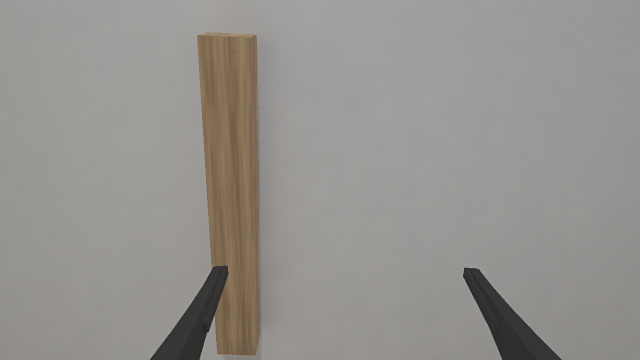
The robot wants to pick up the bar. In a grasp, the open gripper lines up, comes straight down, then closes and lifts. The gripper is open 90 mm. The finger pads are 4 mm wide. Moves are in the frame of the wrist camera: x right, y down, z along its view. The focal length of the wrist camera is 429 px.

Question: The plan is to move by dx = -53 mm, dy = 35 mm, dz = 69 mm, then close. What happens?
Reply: It's held firmly, and lifts cleanly.
